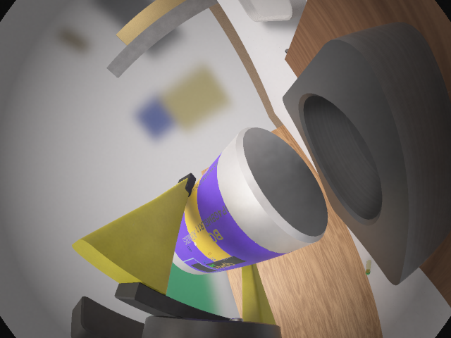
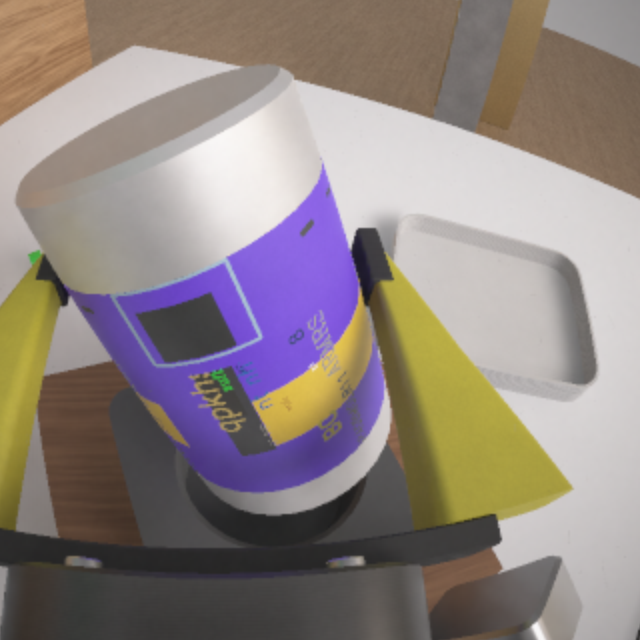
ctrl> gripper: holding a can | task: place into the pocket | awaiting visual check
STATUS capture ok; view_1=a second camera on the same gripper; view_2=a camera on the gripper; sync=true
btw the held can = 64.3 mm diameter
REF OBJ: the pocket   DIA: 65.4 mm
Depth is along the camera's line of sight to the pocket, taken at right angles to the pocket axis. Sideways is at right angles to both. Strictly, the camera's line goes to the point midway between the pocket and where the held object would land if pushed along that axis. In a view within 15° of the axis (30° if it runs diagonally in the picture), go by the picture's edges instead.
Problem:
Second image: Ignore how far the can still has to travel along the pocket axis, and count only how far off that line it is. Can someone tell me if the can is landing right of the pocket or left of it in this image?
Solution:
It's landing right of it.
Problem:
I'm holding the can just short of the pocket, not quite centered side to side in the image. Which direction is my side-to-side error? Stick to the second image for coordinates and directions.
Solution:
Rightward.
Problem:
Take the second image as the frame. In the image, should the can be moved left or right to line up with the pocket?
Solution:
Left
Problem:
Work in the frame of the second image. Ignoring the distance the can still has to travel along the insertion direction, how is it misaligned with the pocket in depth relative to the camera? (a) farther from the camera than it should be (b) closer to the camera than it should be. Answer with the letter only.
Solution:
a
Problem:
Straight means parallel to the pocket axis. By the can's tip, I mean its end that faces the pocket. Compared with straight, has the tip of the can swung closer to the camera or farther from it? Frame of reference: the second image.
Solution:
closer
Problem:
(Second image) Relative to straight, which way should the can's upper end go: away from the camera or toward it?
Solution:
Its upper end should go toward the camera.
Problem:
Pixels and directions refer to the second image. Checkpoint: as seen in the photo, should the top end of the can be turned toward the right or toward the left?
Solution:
right
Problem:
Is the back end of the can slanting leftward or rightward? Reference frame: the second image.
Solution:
It slants leftward.
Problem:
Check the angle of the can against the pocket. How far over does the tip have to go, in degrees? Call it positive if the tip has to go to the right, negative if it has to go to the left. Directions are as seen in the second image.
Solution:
-27°
